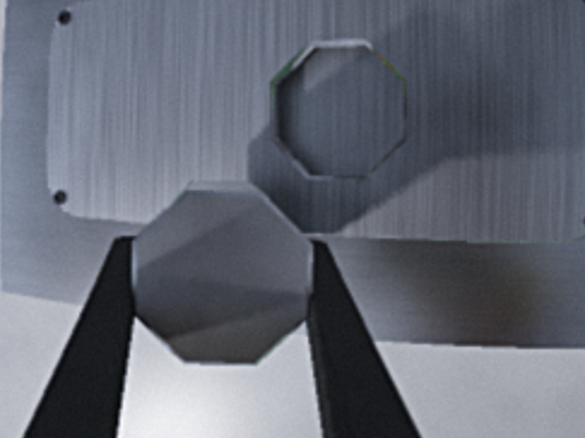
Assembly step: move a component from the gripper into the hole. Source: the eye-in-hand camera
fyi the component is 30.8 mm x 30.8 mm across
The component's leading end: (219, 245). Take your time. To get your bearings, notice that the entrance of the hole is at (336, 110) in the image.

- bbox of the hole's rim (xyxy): [272, 43, 402, 177]
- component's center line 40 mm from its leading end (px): (221, 277)
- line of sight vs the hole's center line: 11 degrees
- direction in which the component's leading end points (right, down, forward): [-0.01, 0.05, 1.00]
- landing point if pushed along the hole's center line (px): (247, 234)
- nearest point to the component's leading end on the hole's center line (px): (319, 106)
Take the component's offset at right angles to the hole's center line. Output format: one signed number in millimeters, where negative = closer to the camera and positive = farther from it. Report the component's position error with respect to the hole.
29
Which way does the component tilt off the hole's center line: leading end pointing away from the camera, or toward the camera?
away
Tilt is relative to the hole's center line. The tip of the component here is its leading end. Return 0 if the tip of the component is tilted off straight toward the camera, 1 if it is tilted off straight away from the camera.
1
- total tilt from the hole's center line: 22 degrees
